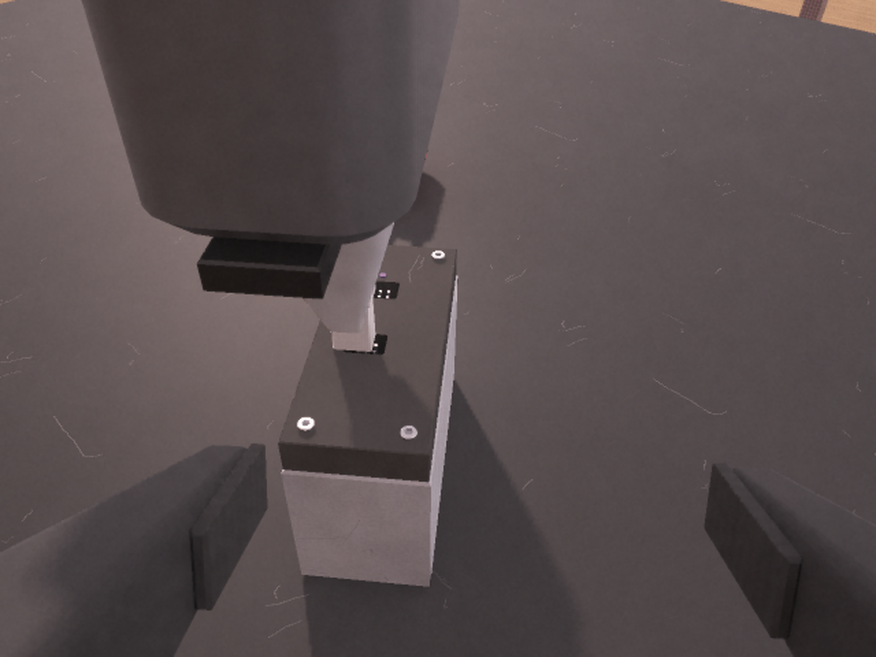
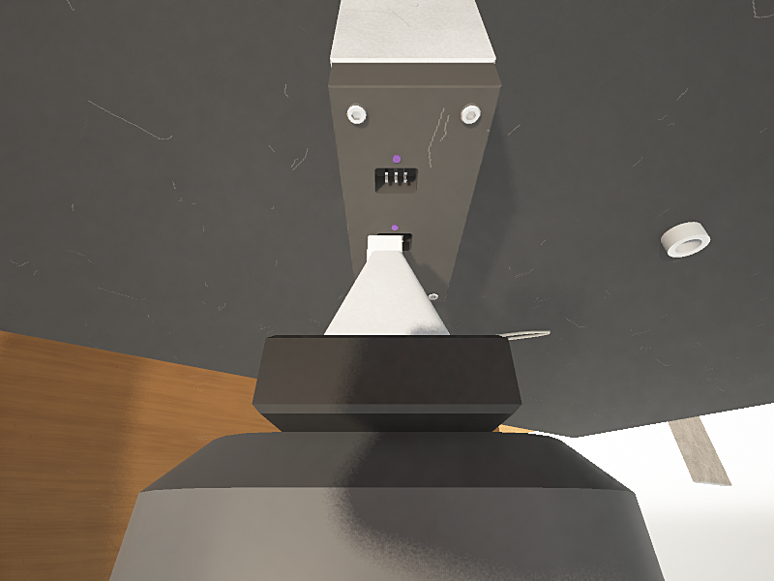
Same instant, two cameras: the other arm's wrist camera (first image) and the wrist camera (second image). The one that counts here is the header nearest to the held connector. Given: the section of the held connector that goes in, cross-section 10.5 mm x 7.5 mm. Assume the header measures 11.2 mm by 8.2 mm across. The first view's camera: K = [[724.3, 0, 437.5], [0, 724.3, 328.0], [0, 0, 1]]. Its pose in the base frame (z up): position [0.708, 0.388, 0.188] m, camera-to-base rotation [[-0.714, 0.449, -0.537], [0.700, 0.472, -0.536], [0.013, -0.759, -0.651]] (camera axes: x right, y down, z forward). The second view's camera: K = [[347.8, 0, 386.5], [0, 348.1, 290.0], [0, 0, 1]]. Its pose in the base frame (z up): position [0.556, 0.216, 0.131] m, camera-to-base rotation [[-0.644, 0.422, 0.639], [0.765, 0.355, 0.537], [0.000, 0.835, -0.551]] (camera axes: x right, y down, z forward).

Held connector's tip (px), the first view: (354, 341)
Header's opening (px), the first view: (365, 343)
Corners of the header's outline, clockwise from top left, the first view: (347, 331), (388, 334), (383, 355), (342, 352)
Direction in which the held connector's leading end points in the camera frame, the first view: [0.00, 0.75, 0.66]
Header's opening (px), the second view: (394, 242)
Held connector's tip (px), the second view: (385, 242)
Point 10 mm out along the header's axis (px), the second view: (394, 267)
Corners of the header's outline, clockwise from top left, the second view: (376, 233), (412, 233), (411, 250), (377, 250)
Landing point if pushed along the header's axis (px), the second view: (385, 242)
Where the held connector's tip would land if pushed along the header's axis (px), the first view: (354, 342)
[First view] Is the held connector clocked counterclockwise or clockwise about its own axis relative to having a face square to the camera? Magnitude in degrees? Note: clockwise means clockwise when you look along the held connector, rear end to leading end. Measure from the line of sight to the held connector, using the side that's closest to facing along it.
Clockwise, 14 deg
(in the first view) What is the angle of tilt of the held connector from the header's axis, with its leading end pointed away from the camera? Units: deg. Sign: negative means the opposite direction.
+1
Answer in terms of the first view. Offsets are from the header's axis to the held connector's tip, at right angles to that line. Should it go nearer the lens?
Yes
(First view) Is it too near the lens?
No
